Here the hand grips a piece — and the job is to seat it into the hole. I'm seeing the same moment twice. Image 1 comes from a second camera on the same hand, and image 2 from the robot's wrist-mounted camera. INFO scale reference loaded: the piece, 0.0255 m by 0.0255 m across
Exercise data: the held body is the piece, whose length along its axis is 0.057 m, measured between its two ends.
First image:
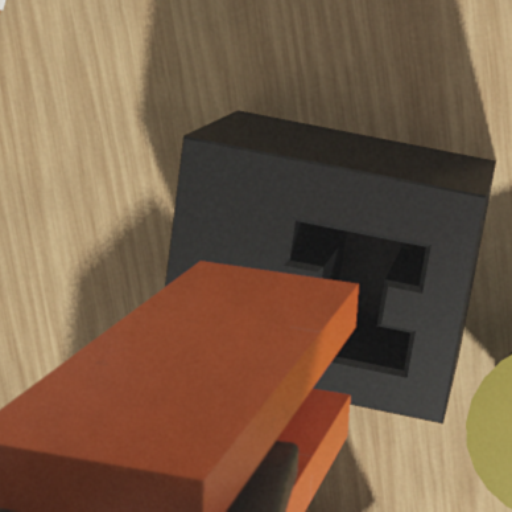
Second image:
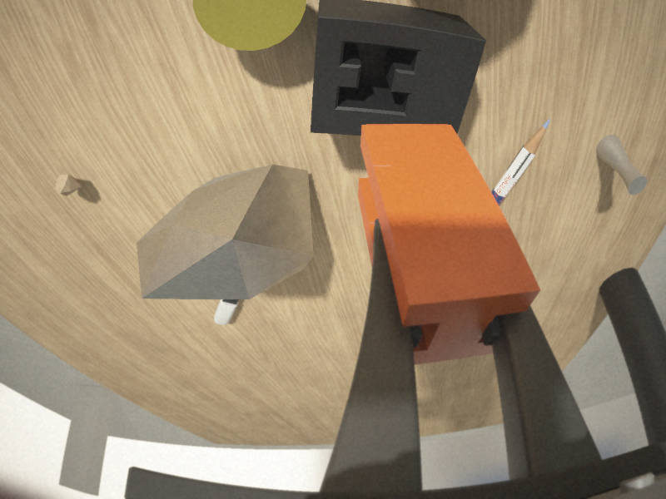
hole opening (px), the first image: (349, 298)
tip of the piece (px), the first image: (274, 348)
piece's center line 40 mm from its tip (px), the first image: (156, 484)
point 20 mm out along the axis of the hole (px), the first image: (327, 335)
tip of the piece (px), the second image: (402, 161)
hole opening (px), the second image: (376, 79)
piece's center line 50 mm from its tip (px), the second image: (452, 305)
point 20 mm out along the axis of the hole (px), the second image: (383, 104)
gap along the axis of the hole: 43 mm
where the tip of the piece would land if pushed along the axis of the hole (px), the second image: (384, 95)
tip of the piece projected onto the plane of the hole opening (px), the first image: (334, 265)

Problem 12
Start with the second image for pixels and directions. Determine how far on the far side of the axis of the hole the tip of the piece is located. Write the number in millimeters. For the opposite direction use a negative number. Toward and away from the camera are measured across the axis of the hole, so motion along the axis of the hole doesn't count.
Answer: 7

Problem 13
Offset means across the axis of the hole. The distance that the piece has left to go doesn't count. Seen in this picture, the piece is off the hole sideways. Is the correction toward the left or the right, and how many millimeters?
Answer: Toward the left, 1 mm

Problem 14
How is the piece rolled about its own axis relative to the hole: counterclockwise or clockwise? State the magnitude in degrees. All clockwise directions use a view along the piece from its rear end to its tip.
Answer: counterclockwise, 5°

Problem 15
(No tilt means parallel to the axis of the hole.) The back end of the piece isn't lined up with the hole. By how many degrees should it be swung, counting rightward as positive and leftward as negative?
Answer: -4°

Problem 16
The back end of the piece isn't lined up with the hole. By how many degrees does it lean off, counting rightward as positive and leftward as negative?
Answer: +4°
